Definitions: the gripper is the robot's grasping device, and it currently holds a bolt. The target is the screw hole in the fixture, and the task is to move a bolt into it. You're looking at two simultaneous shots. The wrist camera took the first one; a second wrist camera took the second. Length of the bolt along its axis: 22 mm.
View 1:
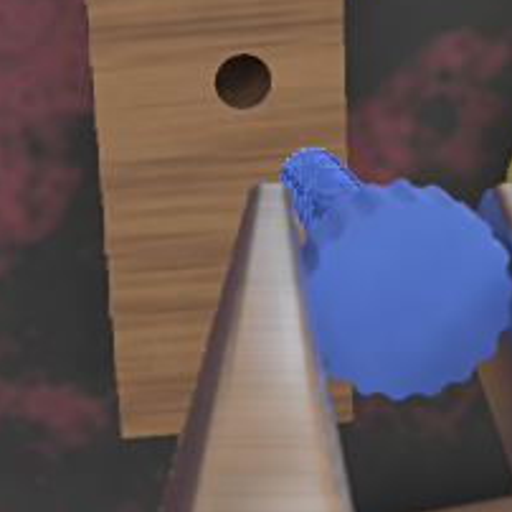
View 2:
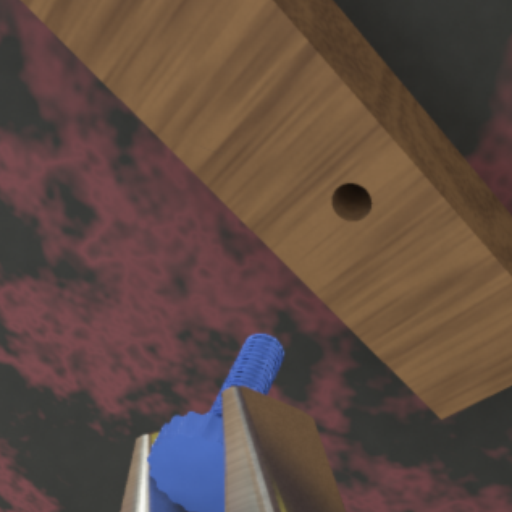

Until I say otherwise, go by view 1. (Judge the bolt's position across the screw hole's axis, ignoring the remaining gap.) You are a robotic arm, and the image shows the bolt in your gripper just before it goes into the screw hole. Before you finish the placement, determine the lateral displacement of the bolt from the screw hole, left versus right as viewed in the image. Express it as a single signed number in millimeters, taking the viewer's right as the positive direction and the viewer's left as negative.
-0.9 mm
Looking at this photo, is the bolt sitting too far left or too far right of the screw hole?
It's sitting too far left.
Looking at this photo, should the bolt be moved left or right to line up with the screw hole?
It should be moved right.
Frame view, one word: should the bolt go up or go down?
down
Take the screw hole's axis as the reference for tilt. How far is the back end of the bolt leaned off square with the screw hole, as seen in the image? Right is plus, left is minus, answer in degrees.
2°
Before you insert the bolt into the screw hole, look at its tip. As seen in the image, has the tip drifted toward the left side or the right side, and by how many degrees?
The left side, 2 degrees
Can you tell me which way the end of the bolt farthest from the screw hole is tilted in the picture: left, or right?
Right
